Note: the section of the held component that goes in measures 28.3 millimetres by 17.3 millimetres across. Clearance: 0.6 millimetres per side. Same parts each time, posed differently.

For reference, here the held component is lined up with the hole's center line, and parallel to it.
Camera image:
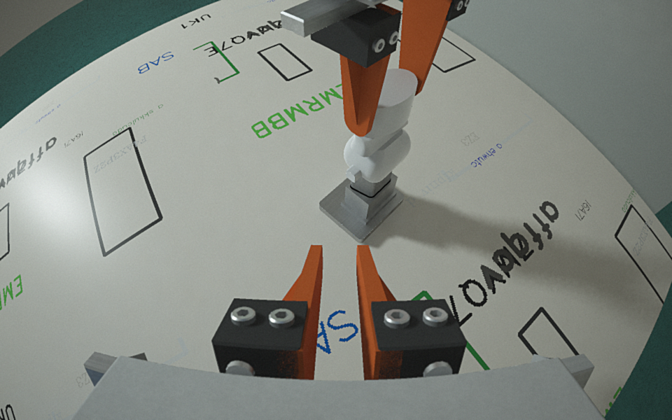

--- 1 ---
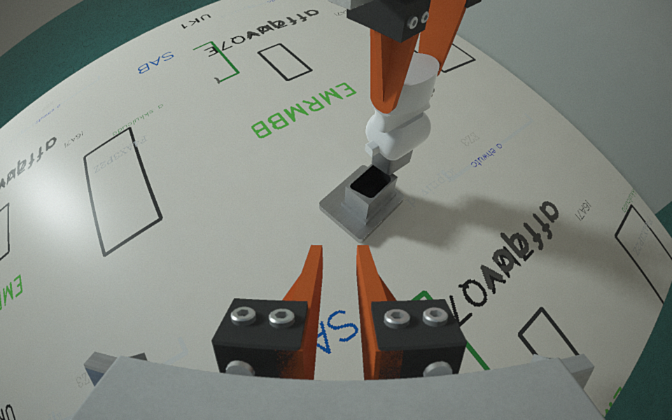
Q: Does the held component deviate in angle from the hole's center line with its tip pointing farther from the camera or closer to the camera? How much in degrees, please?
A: 2° farther

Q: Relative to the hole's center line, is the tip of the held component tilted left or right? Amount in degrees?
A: 1° right

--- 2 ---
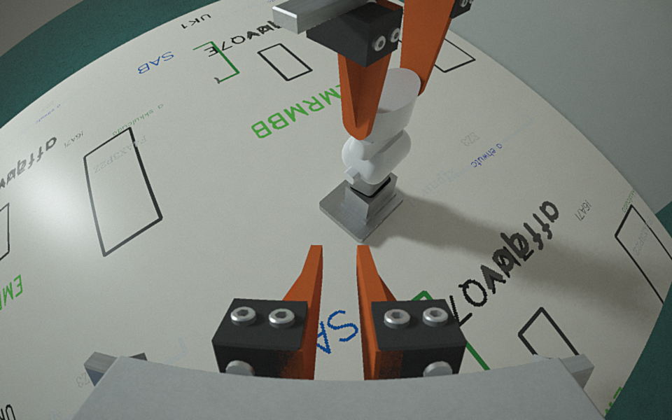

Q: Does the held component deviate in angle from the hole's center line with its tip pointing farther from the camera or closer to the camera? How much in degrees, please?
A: 3° farther

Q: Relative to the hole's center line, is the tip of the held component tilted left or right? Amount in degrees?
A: 2° left

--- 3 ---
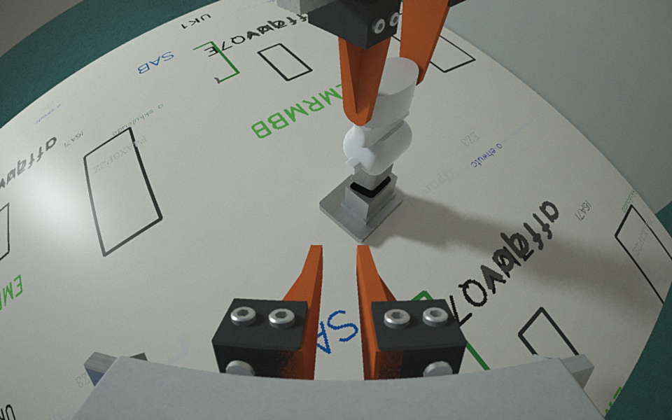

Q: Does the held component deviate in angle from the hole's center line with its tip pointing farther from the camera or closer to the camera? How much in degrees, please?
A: 0°

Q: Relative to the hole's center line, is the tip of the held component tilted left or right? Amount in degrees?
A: 0°

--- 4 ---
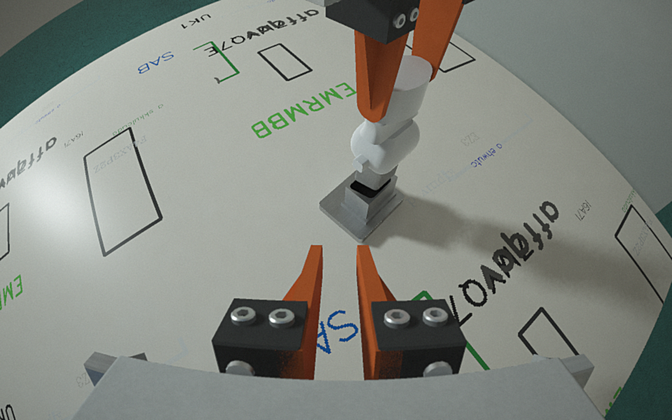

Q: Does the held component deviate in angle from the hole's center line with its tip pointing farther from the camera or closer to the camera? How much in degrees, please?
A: 2° closer

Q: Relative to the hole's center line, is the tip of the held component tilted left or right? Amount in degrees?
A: 3° left

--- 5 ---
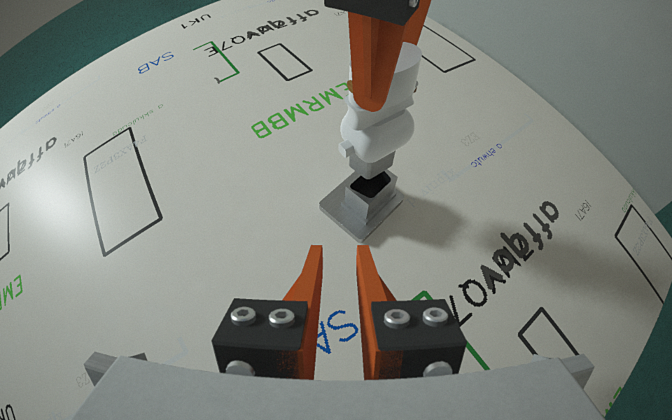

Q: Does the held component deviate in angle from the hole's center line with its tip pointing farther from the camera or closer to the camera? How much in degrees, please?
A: 1° farther

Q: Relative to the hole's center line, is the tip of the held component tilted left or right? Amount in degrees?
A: 1° right

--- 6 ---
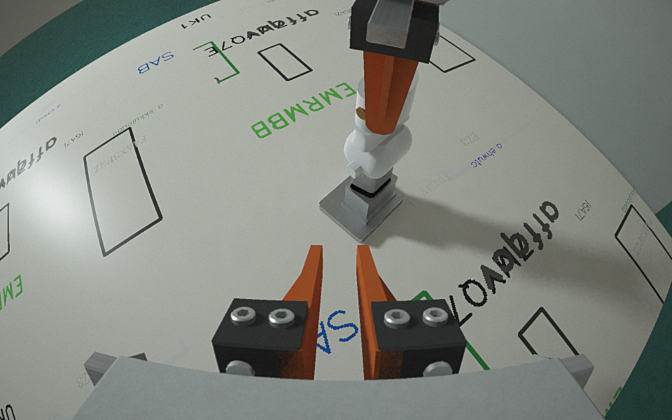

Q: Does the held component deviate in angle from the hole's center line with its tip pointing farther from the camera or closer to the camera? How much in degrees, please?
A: 0°

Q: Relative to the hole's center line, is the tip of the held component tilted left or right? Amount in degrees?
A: 0°

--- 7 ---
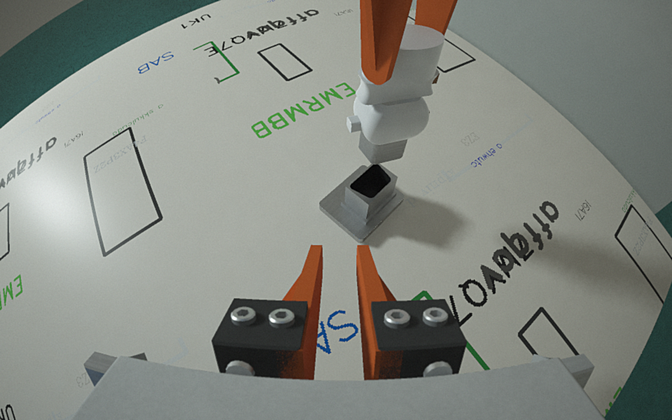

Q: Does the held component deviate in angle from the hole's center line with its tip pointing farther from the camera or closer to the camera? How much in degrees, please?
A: 1° closer

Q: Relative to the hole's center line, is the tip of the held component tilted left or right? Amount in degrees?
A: 1° left
